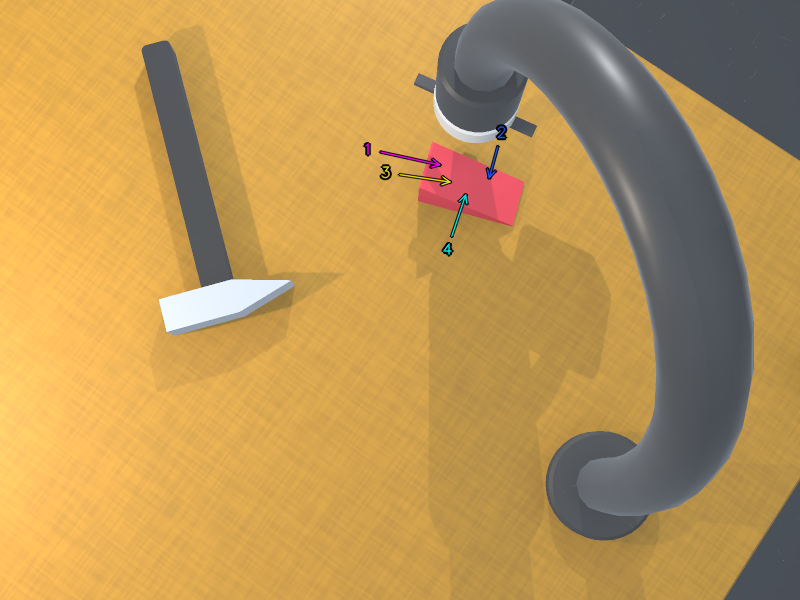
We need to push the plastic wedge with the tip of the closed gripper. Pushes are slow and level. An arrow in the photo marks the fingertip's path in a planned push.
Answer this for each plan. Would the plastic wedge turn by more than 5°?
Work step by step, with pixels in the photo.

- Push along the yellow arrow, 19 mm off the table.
Center of mass: (458, 183)
Path: (399, 174) to (449, 182)
Looking along the push, its line passes 1 mm right of the center of mass.
That leaves almost no lever to turn it.
Answer: No
